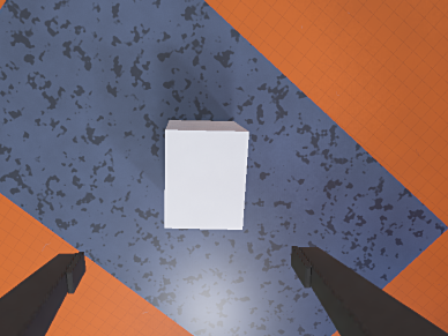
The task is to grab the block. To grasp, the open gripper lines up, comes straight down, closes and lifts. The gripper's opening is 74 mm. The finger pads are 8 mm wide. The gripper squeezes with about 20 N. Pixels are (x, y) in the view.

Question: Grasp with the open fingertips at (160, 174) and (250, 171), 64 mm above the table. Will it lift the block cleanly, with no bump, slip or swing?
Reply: Yes.
